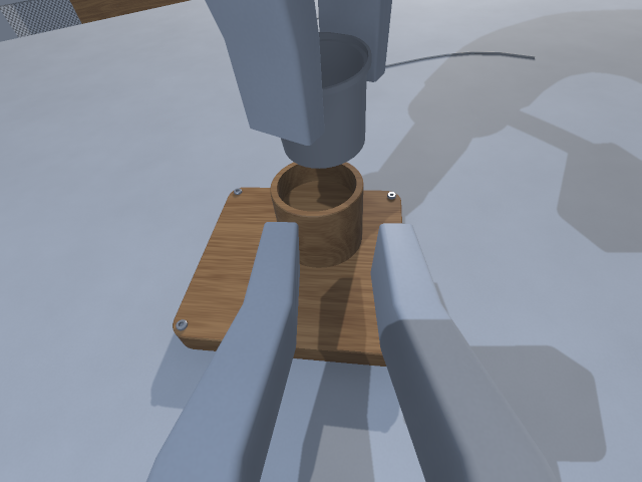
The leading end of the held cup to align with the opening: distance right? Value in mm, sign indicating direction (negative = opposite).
-5

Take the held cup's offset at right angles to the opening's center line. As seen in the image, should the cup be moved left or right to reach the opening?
Left

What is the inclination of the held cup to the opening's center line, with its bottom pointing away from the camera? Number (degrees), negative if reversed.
+5

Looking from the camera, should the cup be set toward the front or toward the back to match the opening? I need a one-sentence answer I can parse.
It should be set toward the back.

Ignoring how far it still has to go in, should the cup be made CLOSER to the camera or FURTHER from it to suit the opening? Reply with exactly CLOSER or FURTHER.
FURTHER

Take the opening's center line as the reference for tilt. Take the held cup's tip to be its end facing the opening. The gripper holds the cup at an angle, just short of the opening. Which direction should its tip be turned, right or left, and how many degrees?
Left, 3 degrees

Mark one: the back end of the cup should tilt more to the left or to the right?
right
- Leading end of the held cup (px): (323, 140)
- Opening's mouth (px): (316, 183)
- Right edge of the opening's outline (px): (356, 180)
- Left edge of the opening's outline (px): (276, 187)
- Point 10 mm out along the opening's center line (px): (314, 165)
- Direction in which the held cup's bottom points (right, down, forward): [0.12, 0.59, 0.80]
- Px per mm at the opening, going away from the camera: 1.4
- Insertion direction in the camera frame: [0.07, 0.66, 0.75]
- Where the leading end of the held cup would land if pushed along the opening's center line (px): (327, 187)
